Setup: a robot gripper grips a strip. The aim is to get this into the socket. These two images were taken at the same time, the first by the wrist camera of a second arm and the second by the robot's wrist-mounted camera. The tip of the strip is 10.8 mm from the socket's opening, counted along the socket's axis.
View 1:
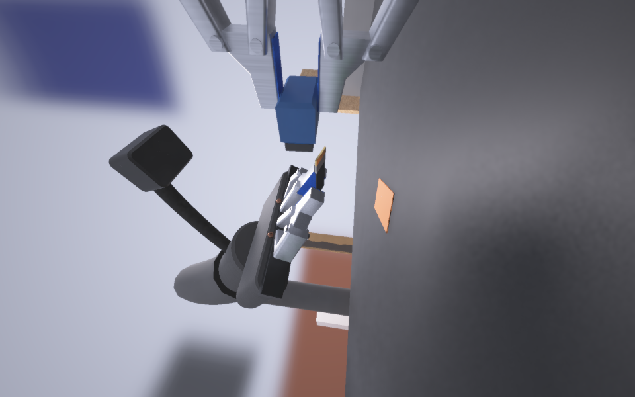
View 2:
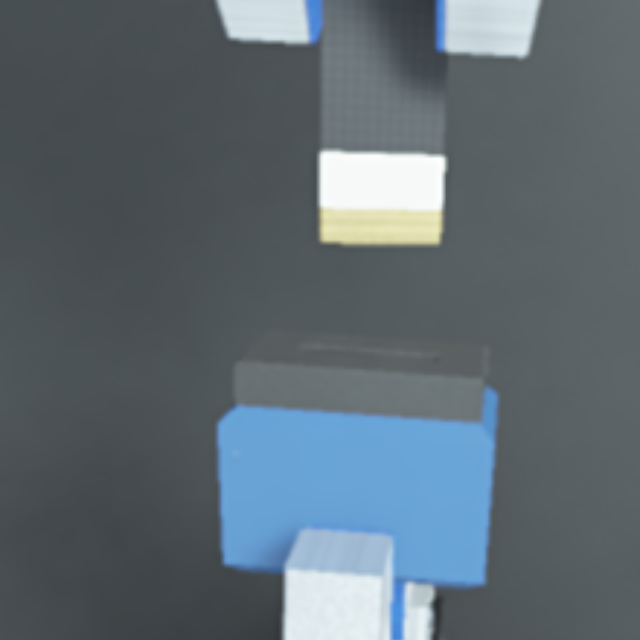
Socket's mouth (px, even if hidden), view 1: (302, 136)
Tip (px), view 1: (320, 153)
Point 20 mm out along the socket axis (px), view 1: (304, 164)
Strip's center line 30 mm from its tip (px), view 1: (320, 187)
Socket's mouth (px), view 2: (368, 352)
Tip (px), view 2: (380, 241)
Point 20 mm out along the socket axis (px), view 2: (372, 170)
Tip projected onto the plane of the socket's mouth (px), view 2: (378, 329)
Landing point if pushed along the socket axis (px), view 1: (320, 137)

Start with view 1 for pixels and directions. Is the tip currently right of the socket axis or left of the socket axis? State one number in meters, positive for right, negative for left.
0.0100

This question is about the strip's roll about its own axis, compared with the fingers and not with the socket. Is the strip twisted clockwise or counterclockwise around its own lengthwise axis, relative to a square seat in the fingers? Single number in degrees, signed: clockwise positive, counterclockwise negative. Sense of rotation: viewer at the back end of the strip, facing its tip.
-19

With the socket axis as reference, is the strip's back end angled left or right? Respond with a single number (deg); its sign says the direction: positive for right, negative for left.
0

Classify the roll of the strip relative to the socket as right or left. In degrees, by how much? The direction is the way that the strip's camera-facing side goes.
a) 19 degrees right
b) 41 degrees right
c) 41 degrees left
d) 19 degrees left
d

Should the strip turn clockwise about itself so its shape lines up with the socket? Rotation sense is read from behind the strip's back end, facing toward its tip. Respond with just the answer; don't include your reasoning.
Yes

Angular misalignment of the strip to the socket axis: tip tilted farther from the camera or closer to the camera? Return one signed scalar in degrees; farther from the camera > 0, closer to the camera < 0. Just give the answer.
0

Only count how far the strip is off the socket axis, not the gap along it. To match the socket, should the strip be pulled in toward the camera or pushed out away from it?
Pushed out

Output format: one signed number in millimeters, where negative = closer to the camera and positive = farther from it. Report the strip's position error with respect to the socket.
-1.4
